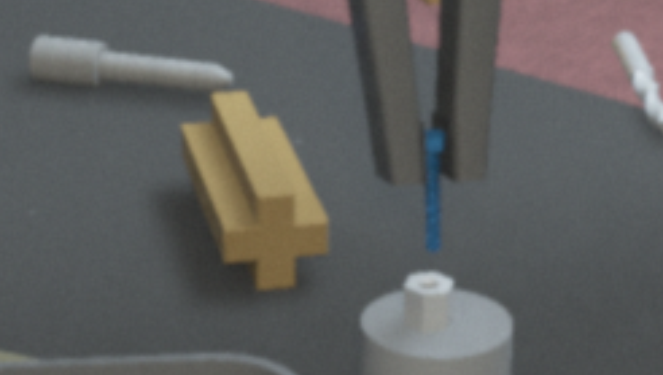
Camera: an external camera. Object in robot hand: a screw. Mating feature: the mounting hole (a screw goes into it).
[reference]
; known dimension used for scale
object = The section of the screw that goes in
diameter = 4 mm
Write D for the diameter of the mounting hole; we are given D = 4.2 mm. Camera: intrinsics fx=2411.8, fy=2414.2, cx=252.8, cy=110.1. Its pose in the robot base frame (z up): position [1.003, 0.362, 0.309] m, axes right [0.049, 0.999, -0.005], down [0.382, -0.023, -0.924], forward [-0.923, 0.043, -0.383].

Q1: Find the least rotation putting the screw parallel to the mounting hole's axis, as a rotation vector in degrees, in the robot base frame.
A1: [-2, 0, 0]

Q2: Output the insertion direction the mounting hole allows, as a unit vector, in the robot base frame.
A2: [0.00, 0.00, -1.00]

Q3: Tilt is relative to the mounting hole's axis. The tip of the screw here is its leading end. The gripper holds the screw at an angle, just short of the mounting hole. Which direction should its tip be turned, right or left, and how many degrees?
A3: Left, 2 degrees

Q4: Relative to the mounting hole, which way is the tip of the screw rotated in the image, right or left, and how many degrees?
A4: Right, 2 degrees

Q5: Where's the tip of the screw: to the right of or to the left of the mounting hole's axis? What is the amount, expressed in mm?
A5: right, 1.0 mm

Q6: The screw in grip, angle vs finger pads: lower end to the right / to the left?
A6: right

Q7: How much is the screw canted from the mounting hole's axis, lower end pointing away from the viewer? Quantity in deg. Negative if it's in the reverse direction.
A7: +1

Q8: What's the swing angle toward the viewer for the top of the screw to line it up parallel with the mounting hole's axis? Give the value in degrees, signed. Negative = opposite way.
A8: -1

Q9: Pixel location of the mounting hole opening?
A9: (428, 283)

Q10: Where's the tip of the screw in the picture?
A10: (433, 248)

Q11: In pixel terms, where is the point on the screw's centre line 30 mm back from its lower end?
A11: (431, 139)

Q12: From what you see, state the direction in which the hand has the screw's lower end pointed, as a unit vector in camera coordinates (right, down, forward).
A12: [0.05, 0.92, 0.39]

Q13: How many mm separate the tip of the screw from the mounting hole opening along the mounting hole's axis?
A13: 10.2 mm

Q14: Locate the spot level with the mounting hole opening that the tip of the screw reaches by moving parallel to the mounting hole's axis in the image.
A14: (432, 285)

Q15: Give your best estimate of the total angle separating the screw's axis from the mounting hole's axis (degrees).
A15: 2°
